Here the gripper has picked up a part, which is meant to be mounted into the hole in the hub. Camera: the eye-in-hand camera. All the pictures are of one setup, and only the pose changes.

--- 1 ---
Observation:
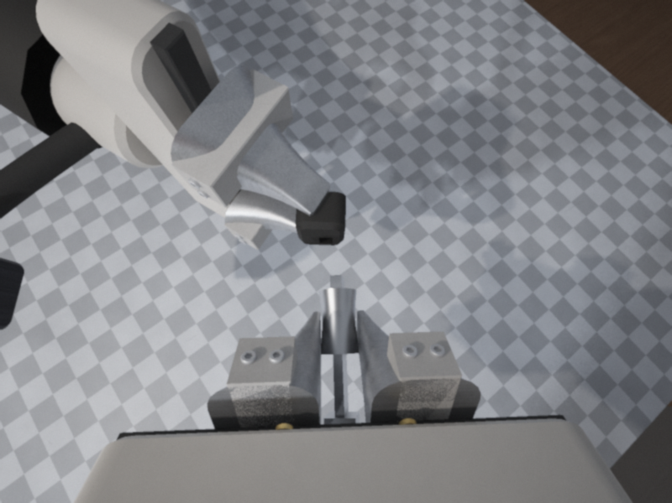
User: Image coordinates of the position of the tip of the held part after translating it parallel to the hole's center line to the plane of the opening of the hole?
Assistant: (338,240)

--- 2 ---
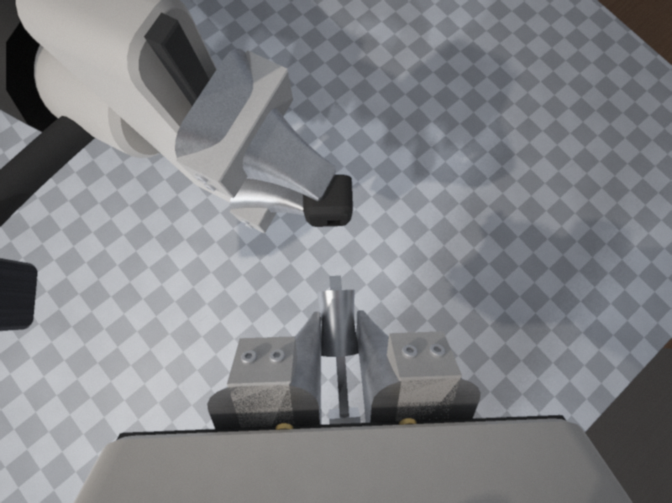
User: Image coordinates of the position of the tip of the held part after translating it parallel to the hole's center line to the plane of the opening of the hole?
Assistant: (333,220)

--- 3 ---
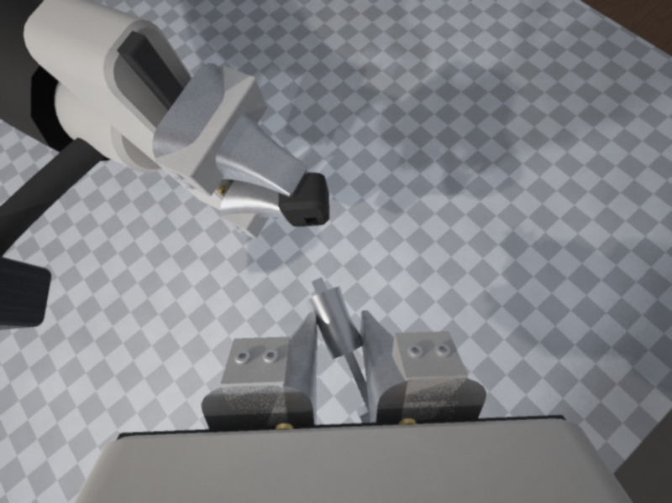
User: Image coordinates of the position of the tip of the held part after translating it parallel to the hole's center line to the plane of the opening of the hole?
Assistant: (315,216)

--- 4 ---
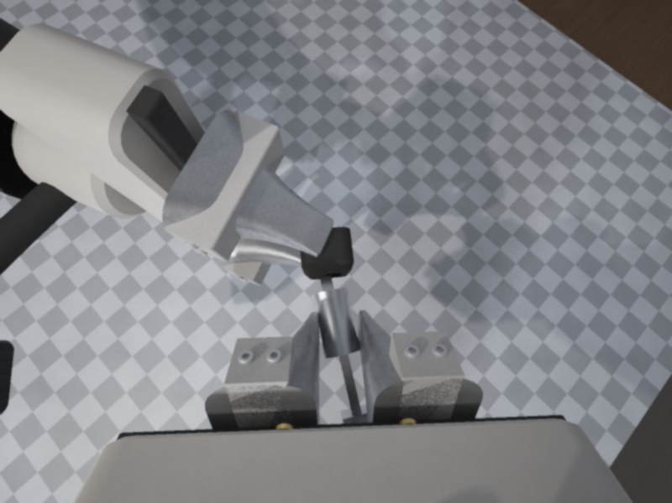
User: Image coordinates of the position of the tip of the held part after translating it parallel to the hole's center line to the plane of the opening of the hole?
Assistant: (325,276)

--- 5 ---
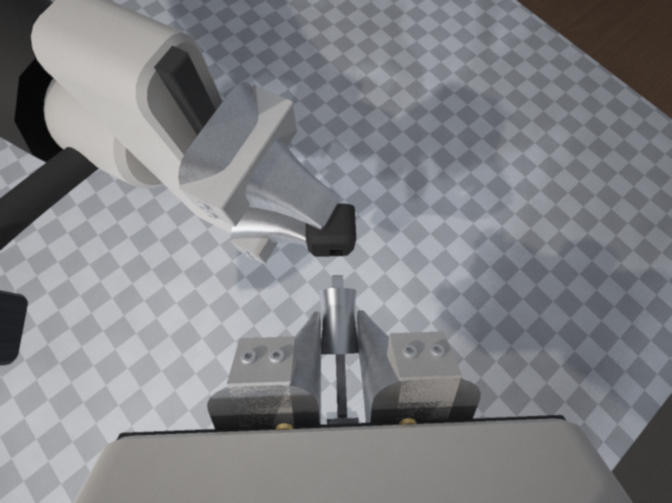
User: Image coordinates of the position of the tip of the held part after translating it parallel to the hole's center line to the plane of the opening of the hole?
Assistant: (336,252)

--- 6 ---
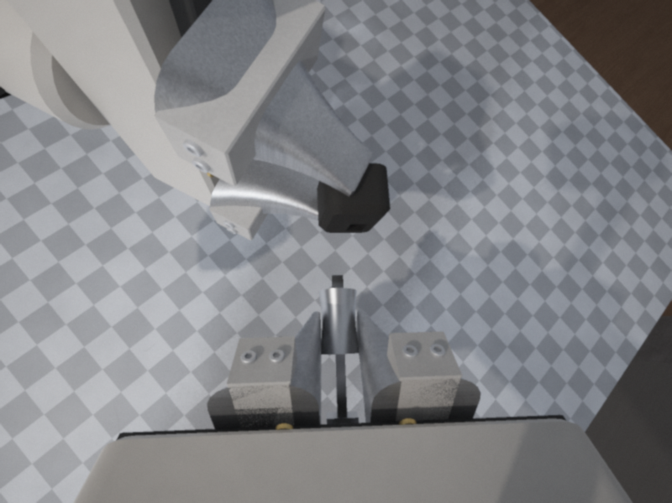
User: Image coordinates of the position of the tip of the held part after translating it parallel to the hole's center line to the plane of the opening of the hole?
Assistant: (335,248)

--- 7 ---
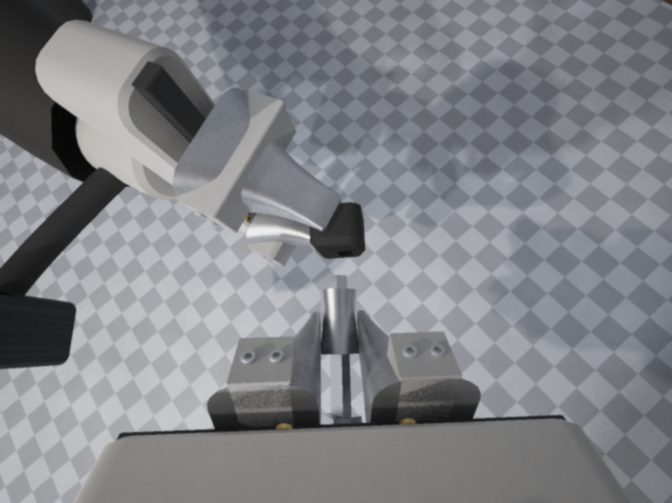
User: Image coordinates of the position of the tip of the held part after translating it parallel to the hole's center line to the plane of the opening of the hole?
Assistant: (337,257)
